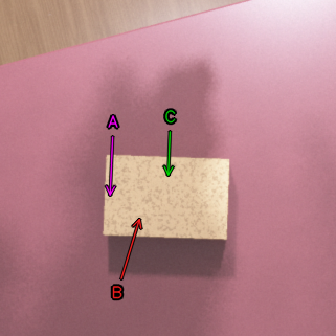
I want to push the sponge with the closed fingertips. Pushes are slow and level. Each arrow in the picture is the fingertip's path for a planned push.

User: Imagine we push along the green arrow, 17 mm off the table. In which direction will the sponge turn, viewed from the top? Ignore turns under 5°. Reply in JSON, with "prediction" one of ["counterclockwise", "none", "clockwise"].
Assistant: {"prediction": "none"}
